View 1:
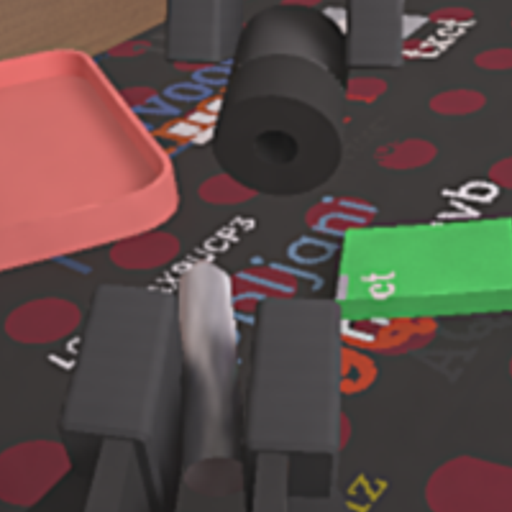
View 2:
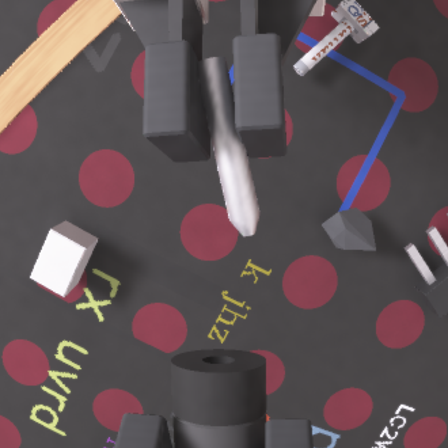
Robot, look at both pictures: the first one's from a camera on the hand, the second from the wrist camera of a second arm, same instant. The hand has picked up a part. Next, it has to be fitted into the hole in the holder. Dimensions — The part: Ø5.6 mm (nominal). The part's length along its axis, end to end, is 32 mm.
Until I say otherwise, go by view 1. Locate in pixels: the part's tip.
[203, 267]

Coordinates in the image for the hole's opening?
[276, 147]

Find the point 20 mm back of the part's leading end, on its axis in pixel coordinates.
[210, 387]

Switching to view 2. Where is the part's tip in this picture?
[249, 235]

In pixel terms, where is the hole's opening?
[218, 359]

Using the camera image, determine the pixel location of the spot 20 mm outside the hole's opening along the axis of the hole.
[218, 251]

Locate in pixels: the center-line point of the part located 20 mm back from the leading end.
[224, 125]

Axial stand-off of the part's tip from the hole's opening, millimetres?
23 mm

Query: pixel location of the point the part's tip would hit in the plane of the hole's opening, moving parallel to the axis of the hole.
[249, 360]

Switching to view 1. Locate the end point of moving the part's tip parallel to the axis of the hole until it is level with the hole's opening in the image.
[234, 144]

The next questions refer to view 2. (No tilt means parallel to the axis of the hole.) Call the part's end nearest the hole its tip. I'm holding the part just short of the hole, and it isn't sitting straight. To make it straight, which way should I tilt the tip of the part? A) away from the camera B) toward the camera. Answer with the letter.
B

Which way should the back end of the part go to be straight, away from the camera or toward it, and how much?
Away from the camera, 7.9 degrees.

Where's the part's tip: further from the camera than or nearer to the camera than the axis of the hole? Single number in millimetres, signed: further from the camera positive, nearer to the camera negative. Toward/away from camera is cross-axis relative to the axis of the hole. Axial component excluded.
-1

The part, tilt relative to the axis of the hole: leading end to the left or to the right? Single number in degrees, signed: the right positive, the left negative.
13.2

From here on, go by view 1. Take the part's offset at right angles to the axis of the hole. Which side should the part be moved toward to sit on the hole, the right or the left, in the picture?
right
